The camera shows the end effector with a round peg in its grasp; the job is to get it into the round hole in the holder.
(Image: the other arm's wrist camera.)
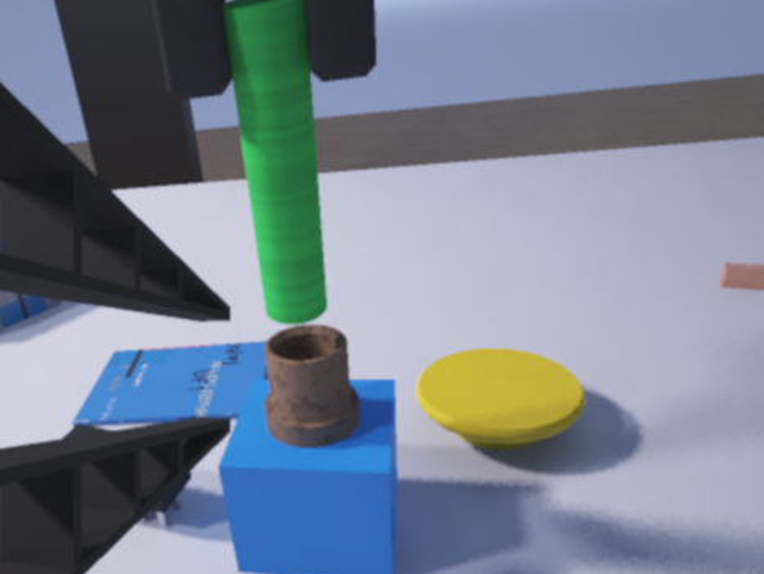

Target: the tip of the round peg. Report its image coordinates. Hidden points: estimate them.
[296, 307]
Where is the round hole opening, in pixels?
[305, 342]
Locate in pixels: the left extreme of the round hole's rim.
[274, 345]
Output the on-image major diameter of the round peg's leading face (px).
62 px
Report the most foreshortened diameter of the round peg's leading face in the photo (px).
33 px
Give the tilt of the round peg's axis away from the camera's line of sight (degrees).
58°
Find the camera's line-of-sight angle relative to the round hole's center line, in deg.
62°
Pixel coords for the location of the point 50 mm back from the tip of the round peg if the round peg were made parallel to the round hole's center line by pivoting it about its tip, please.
[273, 87]
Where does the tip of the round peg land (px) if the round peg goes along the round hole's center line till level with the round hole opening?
[299, 343]
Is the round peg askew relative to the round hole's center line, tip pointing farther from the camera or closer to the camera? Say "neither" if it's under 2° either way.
farther
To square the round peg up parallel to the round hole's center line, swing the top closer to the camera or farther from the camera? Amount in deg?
farther, 8°
